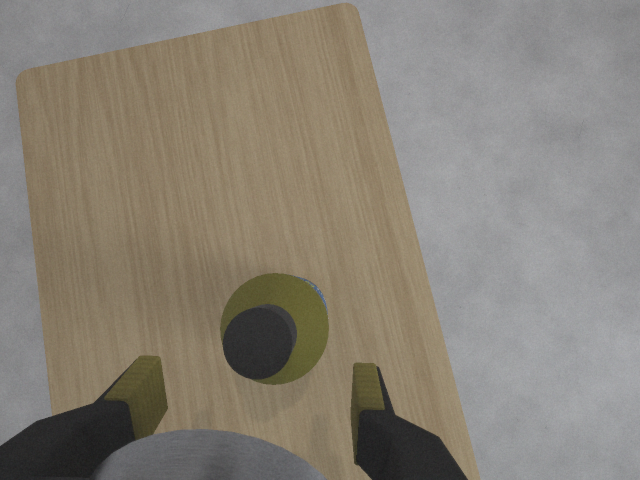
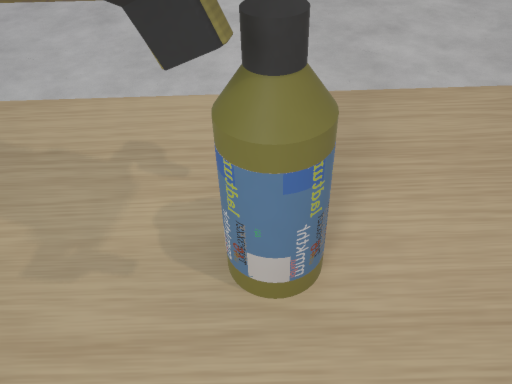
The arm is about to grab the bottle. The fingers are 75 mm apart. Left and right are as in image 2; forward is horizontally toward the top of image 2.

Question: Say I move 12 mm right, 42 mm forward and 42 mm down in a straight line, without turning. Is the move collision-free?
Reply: No
